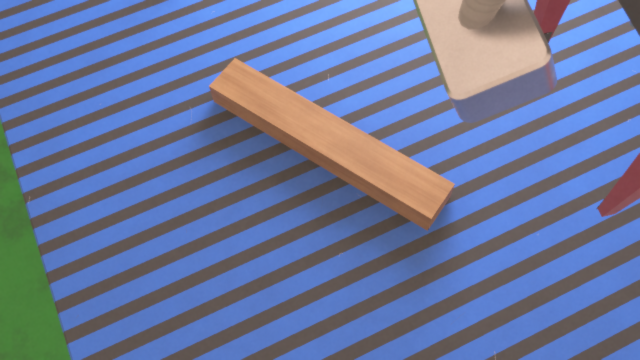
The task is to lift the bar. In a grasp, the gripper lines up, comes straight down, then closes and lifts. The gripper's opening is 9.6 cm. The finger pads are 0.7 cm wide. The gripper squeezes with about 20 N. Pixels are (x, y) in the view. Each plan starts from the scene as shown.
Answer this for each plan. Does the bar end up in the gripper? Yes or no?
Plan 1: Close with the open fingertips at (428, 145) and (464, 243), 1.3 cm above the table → No
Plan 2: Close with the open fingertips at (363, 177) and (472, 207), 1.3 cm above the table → No
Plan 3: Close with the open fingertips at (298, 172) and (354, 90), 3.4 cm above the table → No
